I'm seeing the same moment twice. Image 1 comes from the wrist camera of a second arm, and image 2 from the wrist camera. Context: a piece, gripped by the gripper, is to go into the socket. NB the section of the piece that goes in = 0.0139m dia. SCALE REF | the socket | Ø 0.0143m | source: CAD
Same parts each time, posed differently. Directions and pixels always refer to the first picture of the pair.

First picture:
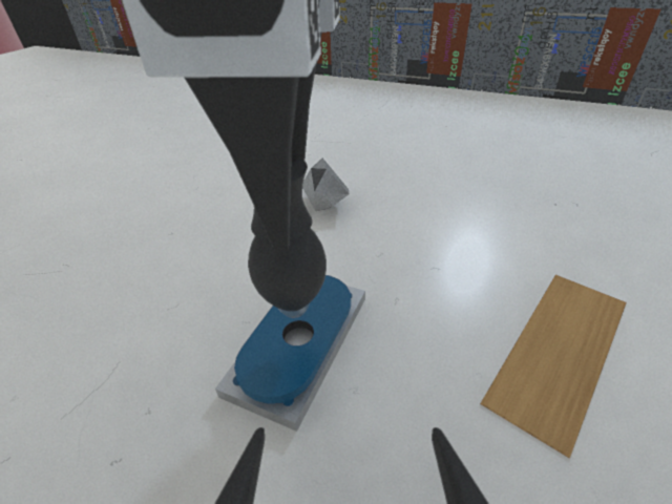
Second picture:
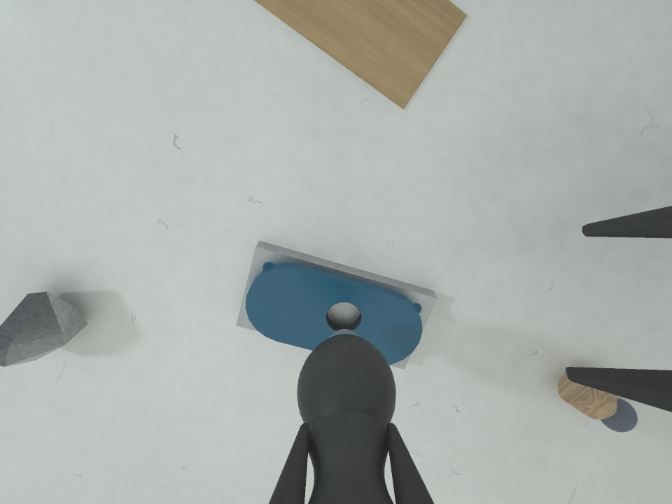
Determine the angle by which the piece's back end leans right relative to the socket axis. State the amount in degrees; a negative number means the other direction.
0

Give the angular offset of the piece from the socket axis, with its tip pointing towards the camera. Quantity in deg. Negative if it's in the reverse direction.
0

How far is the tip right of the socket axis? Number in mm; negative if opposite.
0.0

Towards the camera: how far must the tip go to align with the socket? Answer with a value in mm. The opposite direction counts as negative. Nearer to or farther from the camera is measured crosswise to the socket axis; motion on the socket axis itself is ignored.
0.0

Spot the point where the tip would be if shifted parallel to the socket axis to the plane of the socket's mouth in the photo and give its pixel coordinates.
(298, 332)

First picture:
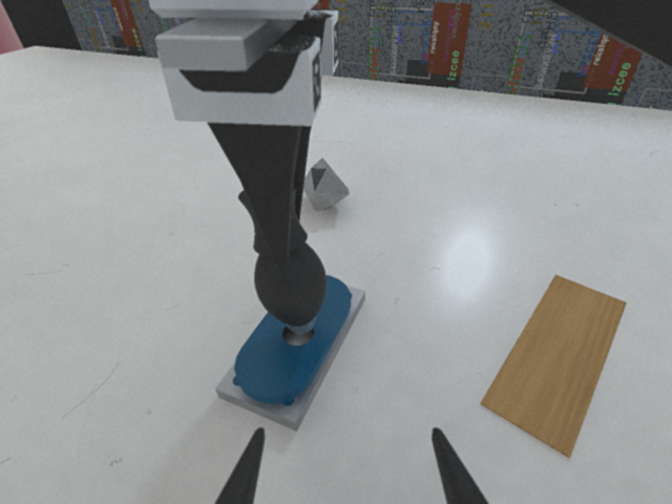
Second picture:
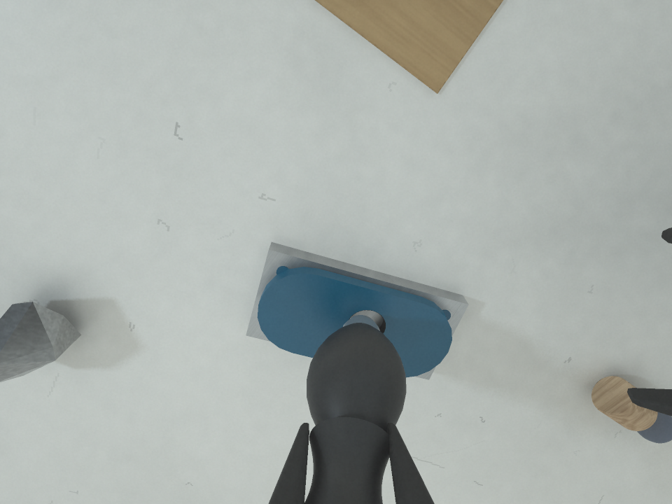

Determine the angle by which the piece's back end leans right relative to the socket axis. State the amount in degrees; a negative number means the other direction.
-5

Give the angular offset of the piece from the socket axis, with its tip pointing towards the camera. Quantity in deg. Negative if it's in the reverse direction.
10

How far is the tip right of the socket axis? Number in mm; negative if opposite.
2.6

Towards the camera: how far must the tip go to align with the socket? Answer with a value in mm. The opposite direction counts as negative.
1.3

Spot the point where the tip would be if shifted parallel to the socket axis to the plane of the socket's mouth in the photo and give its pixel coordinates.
(303, 329)

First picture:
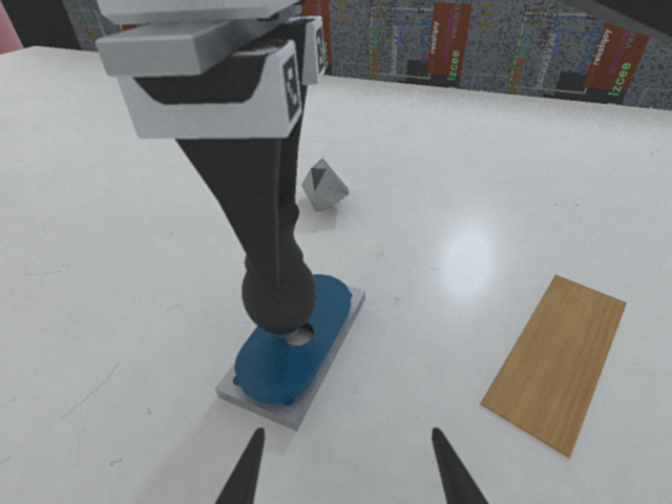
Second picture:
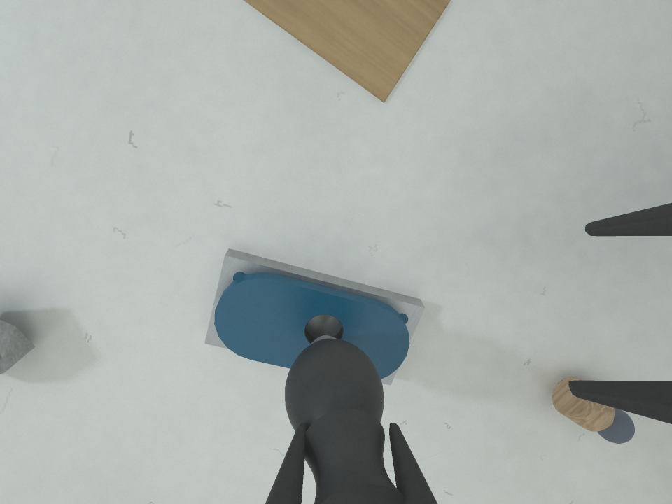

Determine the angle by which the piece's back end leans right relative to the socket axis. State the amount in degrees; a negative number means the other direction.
1

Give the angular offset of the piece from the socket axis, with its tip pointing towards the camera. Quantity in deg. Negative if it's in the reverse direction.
-5

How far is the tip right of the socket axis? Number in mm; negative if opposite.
-5.3

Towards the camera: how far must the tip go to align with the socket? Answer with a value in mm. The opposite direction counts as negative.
1.5

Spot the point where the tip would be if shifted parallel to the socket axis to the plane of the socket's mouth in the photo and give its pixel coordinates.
(286, 332)
